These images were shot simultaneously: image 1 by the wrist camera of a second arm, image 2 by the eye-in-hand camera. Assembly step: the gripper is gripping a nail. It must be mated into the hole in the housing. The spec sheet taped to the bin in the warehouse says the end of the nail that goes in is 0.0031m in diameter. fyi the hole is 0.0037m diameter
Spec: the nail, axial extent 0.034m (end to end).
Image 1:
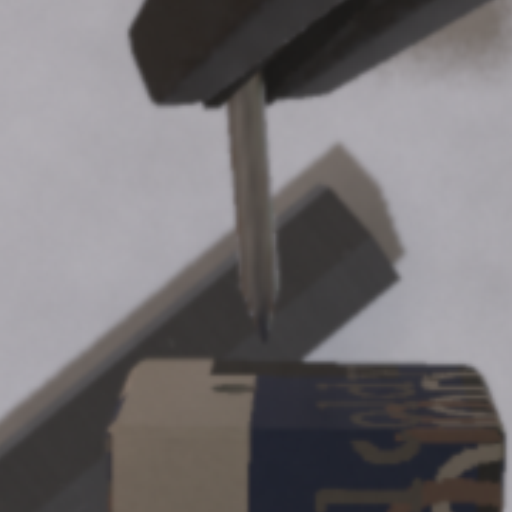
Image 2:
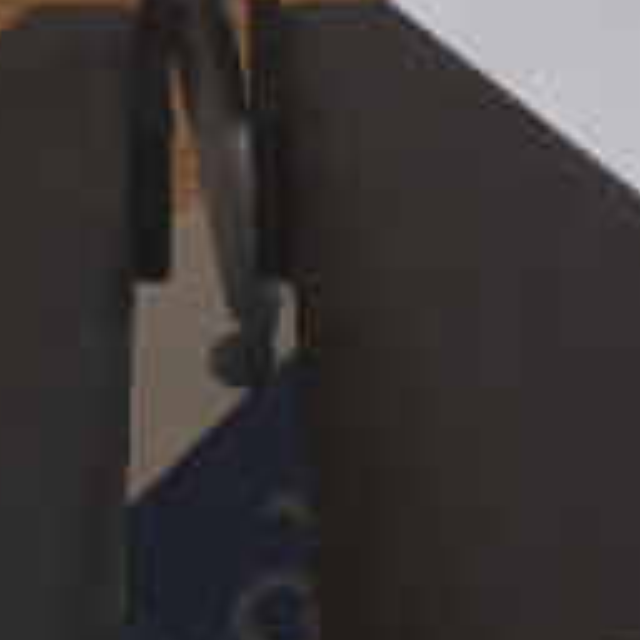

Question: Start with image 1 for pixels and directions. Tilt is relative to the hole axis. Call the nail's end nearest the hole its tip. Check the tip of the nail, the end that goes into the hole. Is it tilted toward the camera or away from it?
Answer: Away from it

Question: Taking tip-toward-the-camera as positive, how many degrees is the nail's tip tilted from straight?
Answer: -4 degrees

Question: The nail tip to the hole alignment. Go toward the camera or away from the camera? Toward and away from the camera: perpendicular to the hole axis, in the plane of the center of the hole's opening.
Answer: away

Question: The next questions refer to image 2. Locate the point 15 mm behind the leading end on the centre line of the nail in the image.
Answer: (231, 178)

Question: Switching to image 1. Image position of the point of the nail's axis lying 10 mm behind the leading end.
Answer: (254, 219)

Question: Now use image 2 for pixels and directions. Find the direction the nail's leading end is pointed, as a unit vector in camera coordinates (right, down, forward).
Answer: [0.12, 0.70, 0.70]

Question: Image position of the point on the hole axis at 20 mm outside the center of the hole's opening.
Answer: (242, 127)

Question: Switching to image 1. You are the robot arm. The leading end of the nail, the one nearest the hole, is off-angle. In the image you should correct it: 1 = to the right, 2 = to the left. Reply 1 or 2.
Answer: 2

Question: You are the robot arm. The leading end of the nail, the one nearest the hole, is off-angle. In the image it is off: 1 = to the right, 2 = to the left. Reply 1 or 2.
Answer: 1

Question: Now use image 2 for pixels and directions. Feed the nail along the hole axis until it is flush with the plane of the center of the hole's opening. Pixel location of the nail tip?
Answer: (265, 396)

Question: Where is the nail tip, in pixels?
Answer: (265, 352)

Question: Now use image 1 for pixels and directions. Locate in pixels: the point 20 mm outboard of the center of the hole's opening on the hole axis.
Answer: (236, 139)

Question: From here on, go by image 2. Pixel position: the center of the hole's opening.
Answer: (243, 359)

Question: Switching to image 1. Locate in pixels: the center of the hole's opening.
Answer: (234, 388)

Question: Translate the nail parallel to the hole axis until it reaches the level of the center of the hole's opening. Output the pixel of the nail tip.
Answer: (263, 391)

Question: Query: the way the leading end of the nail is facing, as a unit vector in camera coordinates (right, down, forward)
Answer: [0.07, 0.95, 0.30]

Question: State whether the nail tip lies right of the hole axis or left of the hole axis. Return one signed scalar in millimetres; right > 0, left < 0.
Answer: 2.3

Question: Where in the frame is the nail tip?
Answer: (264, 342)

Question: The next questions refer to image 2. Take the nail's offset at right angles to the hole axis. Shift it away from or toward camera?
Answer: Away

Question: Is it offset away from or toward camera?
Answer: Toward
